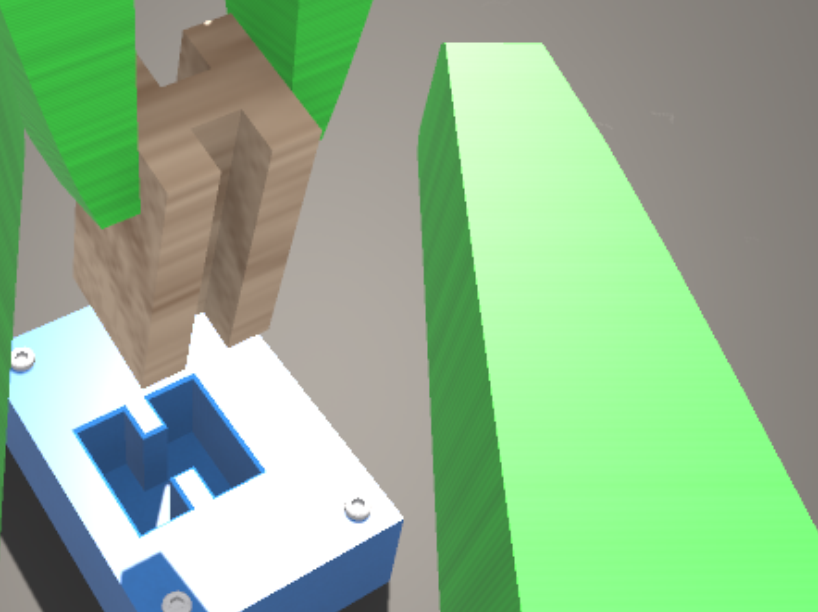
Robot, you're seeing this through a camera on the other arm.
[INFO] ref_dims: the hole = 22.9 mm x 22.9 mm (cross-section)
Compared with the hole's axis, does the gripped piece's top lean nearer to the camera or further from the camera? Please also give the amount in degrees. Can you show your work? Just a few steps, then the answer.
Lower end at (170, 303)
30 mm back along its center line: (189, 179)
If it were straight, that would be at (170, 152)
The difference has a component of 24.6 px nearer to the camera
At about 5.4 px/mm, that's 24.6 / 5.4 = 4.6 mm
Its top leans asin(4.6 / 30) = 9° that way, so its lower end points further from the camera
Answer: 9° nearer

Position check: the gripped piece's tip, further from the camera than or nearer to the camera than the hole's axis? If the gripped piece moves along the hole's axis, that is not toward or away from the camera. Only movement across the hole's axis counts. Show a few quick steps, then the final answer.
Lower end at (170, 303), hole at (168, 450)
Gap along the axis ≈ 42.8 mm
Pushed straight in, it lands at (171, 469)
Its miss has a component of 18.5 px nearer to the camera
Scale that way ≈ 5.03 px/mm
Offset = 18.5 / 5.03 = 3.7 mm
Answer: Nearer

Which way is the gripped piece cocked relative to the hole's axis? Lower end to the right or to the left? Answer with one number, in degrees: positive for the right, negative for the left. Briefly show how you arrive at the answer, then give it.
Lower end at (170, 303)
30 mm back along its center line: (189, 179)
If it were straight, that would be at (170, 152)
The difference has a component of 18.8 px to the right
At about 7.85 px/mm, that's 18.8 / 7.85 = 2.4 mm
Its top leans asin(2.4 / 30) = 5° that way, so its lower end points to the left
Answer: -5

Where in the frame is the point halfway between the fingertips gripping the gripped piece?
(193, 165)

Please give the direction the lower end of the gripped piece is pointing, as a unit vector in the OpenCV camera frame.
[-0.15, 0.59, 0.79]

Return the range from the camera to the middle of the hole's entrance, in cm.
22.9 cm

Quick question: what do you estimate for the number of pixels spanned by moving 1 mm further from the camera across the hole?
5.0
